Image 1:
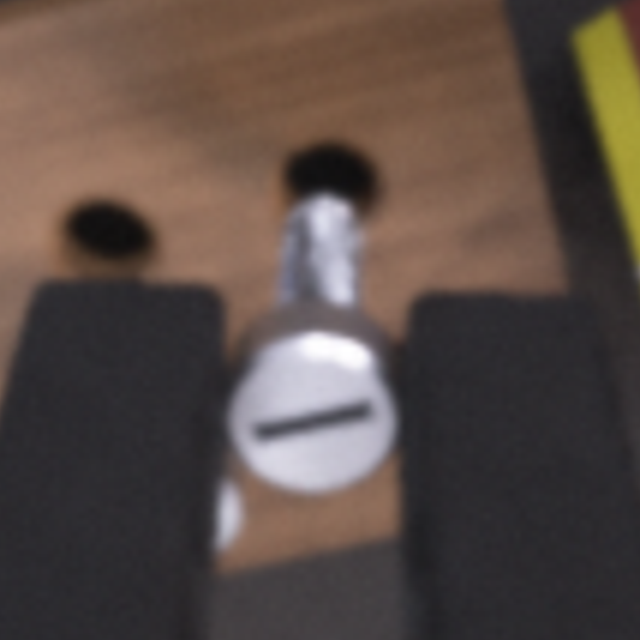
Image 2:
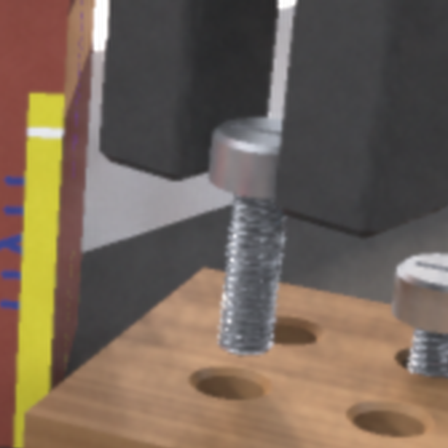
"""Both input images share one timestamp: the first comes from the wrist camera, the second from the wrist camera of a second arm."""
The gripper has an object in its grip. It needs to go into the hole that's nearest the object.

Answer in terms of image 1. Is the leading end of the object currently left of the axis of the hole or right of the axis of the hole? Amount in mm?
left, 0.3 mm
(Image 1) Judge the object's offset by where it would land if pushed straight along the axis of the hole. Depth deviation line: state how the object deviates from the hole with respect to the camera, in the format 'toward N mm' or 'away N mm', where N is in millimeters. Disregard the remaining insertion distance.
away 1.4 mm
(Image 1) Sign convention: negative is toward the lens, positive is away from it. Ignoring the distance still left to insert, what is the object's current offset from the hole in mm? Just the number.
1.4
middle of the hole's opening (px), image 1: (328, 193)
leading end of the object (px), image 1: (322, 235)
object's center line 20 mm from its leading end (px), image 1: (314, 383)
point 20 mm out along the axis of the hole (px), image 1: (325, 331)
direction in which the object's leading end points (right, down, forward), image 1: [0.00, -0.54, 0.84]
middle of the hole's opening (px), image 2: (230, 382)
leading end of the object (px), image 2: (244, 346)
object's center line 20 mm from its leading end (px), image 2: (264, 172)
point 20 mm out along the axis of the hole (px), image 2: (247, 210)
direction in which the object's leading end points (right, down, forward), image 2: [-0.02, 0.90, 0.45]
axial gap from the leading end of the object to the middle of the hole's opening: 4.1 mm
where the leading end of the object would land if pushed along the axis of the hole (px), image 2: (240, 380)
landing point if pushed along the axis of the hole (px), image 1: (323, 210)
